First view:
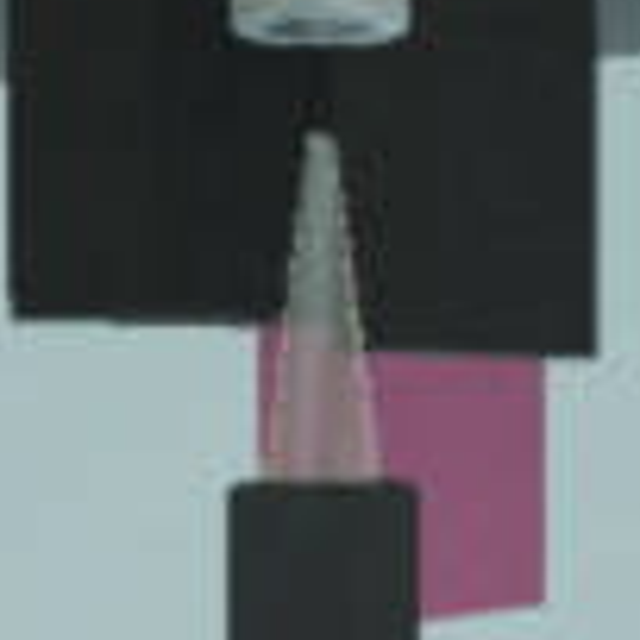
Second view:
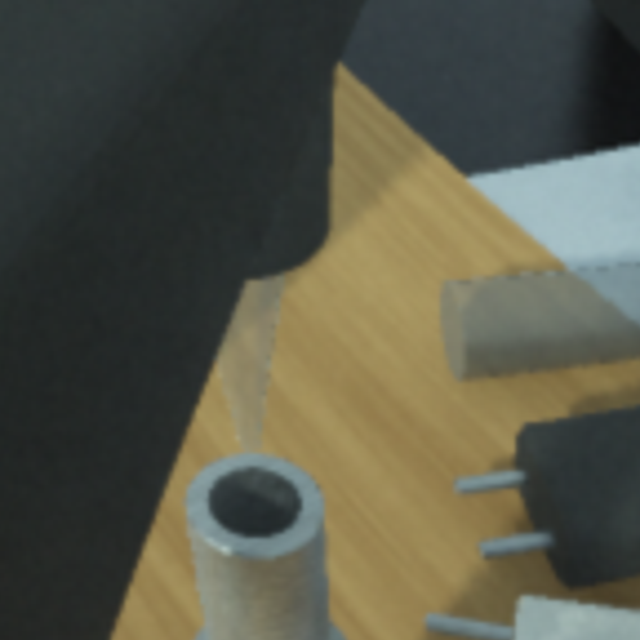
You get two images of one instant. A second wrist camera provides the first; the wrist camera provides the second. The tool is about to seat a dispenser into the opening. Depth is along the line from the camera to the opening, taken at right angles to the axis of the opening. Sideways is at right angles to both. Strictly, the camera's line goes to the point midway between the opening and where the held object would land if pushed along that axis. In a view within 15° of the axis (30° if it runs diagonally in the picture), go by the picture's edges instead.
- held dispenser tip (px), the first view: (320, 135)
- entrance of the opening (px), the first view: (320, 29)
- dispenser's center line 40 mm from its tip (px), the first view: (322, 537)
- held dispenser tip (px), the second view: (250, 445)
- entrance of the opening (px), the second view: (254, 502)
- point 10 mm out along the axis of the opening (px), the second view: (250, 450)
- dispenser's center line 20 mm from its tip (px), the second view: (241, 325)
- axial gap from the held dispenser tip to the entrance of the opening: 11 mm
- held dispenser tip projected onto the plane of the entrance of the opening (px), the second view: (254, 501)
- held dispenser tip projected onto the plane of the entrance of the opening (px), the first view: (320, 29)

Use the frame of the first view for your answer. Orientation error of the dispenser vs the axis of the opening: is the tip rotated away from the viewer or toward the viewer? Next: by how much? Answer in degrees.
0°

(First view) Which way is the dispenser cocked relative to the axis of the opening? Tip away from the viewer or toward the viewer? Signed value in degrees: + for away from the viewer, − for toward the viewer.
0
